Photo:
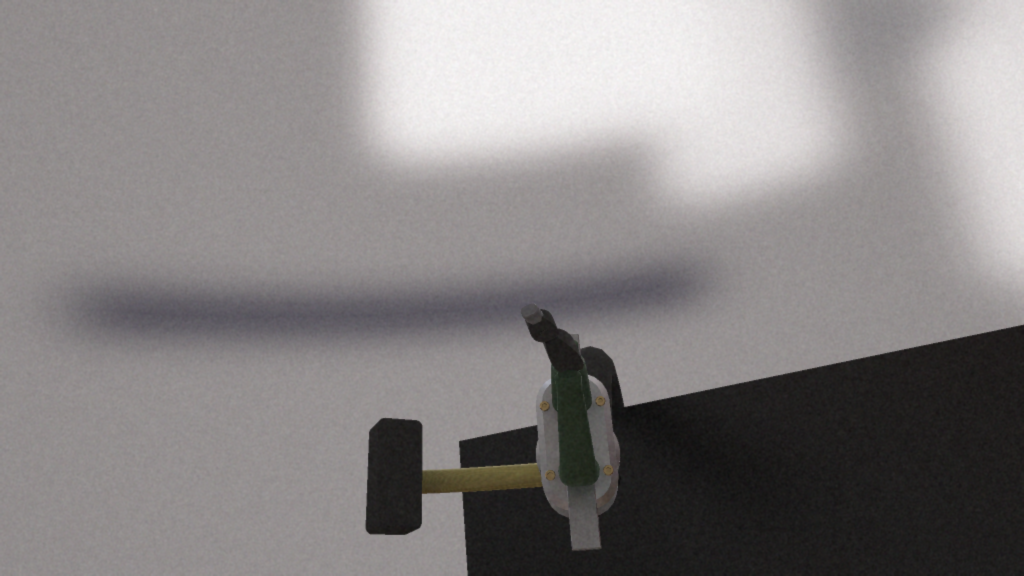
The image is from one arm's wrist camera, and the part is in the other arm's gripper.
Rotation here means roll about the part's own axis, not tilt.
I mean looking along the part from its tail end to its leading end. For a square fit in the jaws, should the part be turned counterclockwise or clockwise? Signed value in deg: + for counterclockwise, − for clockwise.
16

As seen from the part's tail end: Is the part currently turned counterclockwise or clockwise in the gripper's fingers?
Clockwise

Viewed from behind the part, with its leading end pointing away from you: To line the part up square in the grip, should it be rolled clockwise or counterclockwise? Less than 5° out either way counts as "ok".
Counterclockwise
